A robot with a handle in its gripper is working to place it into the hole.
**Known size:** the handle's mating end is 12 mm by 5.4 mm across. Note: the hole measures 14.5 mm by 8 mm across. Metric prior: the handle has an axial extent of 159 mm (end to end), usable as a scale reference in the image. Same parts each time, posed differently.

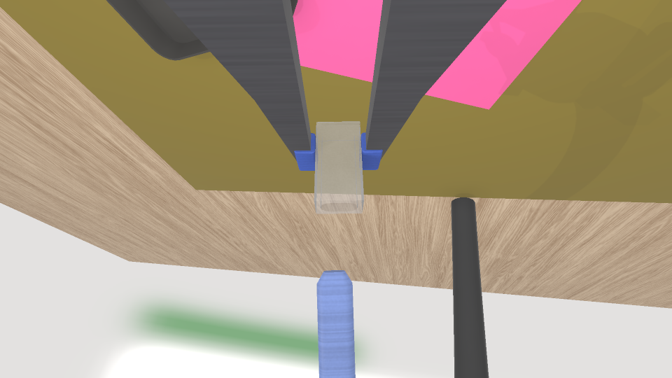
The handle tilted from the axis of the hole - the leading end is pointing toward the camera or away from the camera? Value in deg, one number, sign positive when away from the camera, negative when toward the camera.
-26

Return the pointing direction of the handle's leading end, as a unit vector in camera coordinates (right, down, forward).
[-0.03, -1.00, 0.04]

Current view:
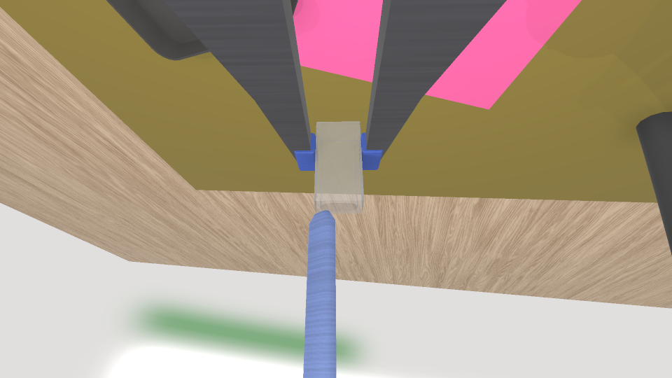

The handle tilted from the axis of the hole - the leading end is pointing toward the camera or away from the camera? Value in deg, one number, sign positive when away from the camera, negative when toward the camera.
2

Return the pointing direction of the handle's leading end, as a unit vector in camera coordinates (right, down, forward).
[-0.01, -0.86, 0.51]

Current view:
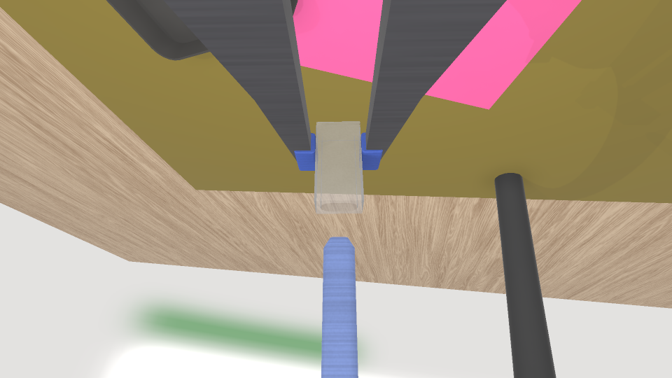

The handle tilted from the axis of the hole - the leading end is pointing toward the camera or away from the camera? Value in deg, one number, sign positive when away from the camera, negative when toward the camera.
-1

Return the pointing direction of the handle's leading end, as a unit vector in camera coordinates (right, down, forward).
[0.00, -0.88, 0.47]

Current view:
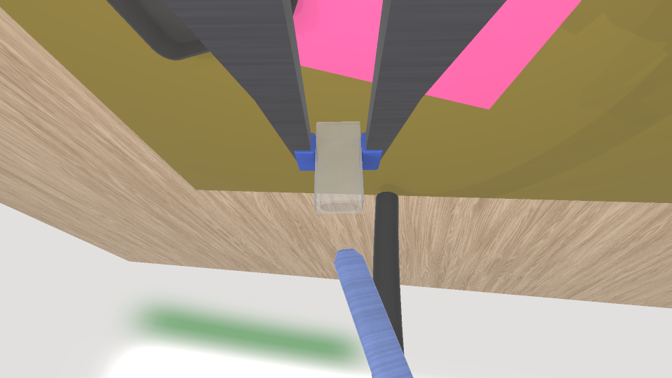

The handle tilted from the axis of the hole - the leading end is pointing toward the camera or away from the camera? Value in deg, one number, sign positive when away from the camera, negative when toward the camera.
11

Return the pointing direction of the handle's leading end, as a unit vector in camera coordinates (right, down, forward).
[-0.31, -0.73, 0.61]

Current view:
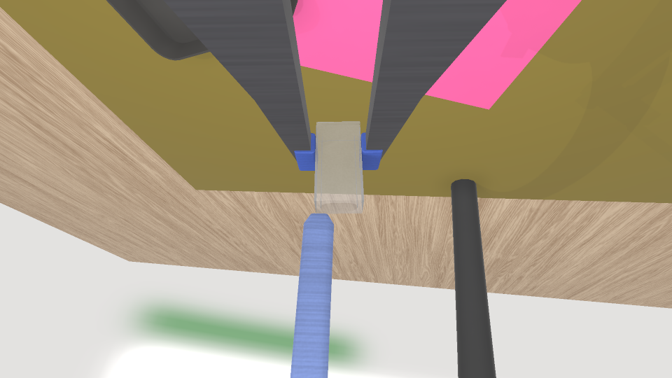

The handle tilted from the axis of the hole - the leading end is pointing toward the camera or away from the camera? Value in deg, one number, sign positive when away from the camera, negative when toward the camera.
0

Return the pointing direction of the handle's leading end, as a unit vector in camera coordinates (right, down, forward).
[0.03, -0.88, 0.48]

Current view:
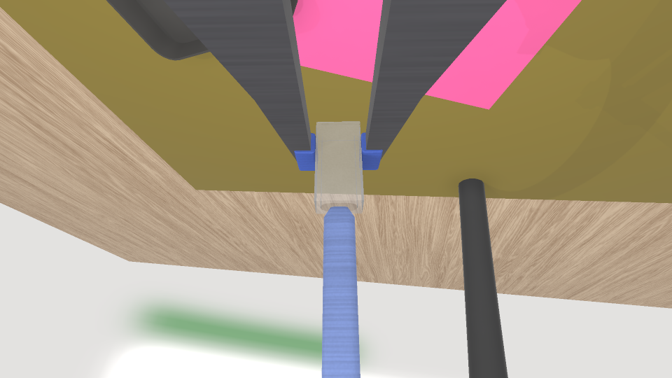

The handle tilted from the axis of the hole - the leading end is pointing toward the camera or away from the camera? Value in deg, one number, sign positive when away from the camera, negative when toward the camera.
0

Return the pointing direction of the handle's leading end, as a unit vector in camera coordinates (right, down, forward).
[-0.01, -0.88, 0.48]

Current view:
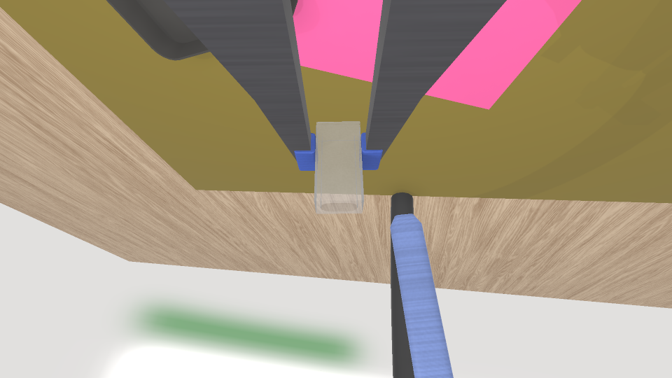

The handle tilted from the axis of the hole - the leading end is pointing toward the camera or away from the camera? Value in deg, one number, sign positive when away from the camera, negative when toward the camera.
-5

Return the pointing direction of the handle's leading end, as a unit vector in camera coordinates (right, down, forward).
[-0.09, -0.91, 0.41]

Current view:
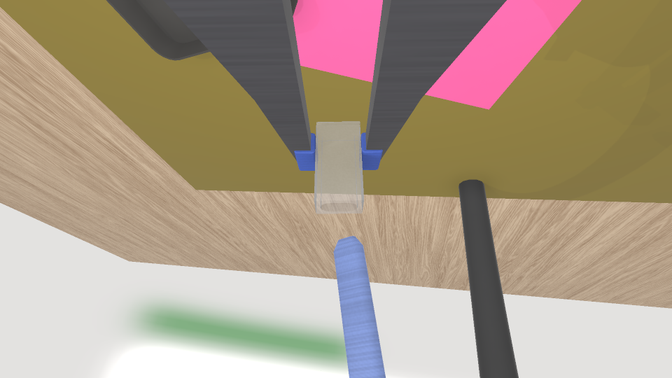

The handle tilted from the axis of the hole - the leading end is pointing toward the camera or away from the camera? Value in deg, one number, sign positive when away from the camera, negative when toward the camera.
0

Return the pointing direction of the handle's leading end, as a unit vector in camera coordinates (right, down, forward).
[-0.13, -0.87, 0.48]
